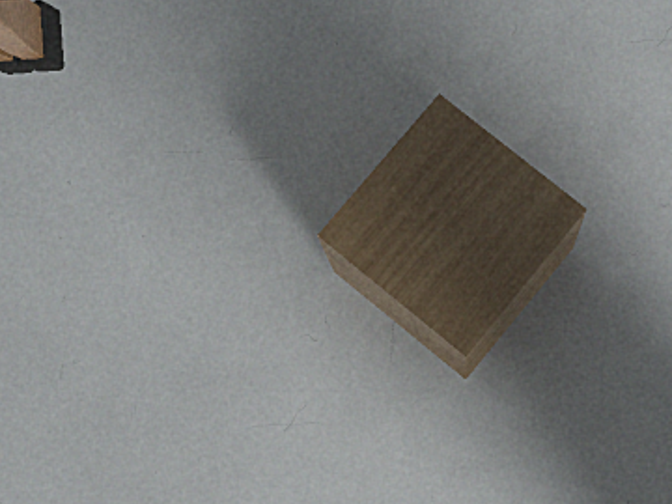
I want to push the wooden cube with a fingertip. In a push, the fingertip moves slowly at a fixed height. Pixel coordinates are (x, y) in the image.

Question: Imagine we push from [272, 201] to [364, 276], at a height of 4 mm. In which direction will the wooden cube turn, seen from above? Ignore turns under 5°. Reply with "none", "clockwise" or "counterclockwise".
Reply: counterclockwise
